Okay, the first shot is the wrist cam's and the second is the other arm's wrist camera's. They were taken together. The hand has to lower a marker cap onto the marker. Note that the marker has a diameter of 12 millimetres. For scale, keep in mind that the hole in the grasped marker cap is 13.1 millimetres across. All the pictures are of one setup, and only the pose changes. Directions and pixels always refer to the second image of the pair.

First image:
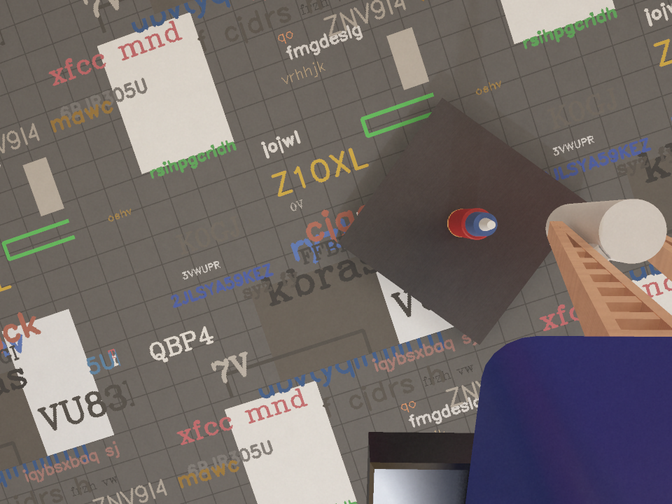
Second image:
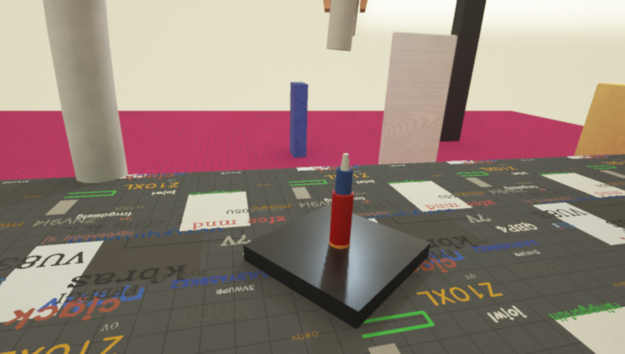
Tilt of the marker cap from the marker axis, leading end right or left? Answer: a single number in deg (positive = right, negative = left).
-3

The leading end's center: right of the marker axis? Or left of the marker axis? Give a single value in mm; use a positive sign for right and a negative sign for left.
-9
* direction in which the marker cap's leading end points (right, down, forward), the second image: [-0.10, 0.93, 0.36]

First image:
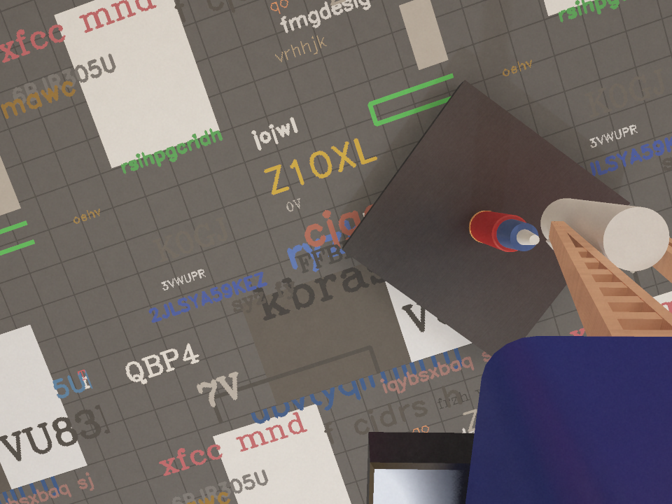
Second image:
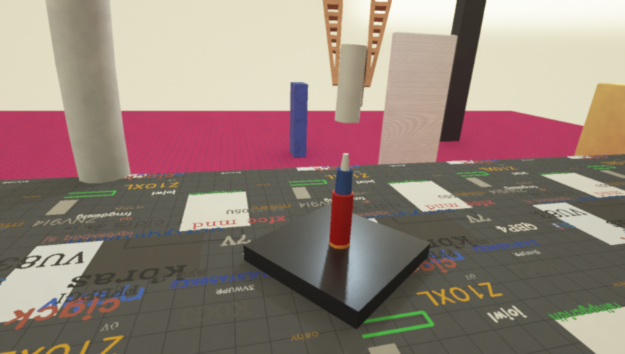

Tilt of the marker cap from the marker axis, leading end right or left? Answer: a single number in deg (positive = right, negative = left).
-1

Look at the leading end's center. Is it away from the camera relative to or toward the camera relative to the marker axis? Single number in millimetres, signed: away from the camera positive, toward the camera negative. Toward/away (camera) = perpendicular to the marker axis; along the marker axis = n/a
-8

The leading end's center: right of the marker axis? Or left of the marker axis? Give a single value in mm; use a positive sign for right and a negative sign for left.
-1
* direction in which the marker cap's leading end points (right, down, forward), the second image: [-0.06, 0.94, 0.33]

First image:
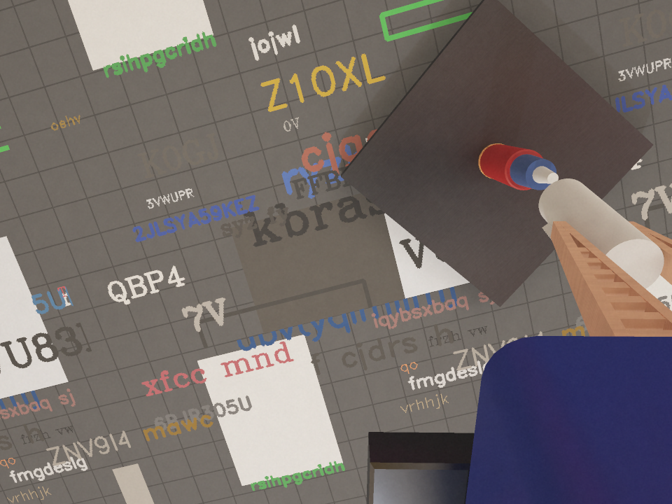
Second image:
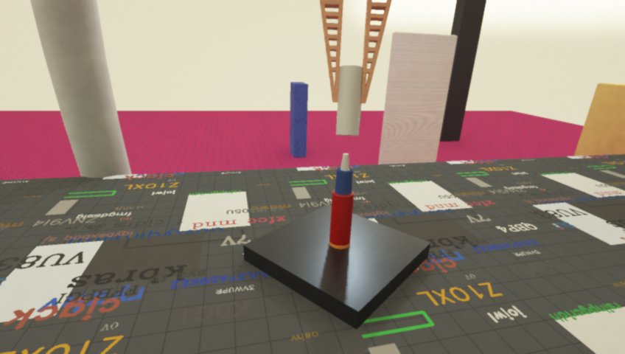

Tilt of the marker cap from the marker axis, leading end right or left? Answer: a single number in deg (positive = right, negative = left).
1

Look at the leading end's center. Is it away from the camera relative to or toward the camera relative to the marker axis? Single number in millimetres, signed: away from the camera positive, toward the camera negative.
6

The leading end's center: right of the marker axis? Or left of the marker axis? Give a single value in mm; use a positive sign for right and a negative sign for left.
0
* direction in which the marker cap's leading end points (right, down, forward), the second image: [-0.04, 0.99, 0.15]
